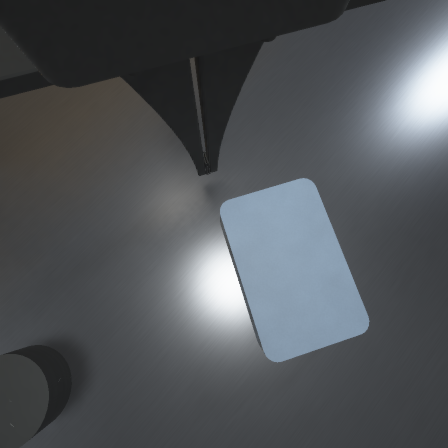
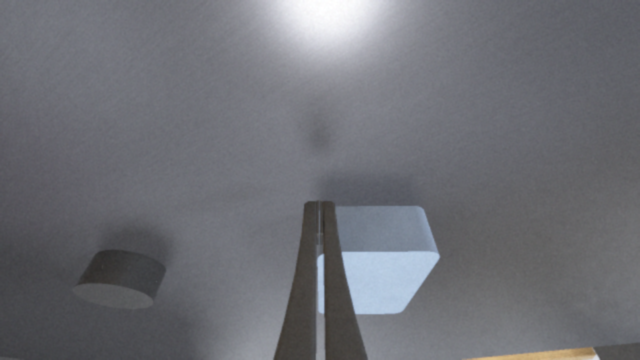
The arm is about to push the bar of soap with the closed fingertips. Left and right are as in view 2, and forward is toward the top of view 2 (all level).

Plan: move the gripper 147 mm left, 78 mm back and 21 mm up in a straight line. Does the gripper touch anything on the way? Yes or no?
No
